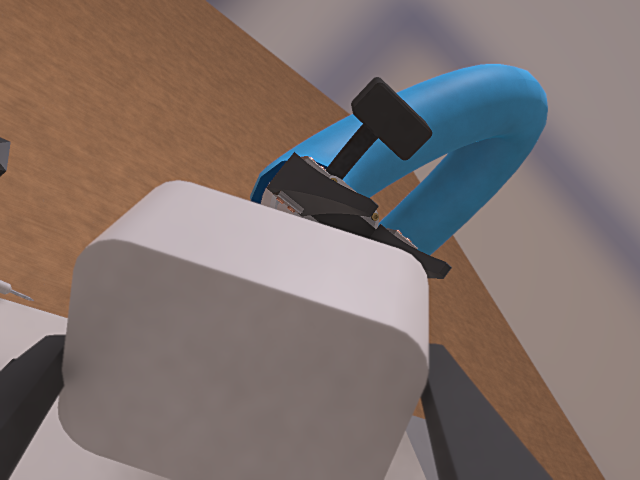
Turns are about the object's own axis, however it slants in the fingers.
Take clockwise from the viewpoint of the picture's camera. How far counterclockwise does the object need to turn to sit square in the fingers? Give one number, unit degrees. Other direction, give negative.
14

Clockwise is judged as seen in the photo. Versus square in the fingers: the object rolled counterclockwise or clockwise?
clockwise

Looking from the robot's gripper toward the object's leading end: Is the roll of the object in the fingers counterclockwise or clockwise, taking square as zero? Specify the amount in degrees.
clockwise, 14°
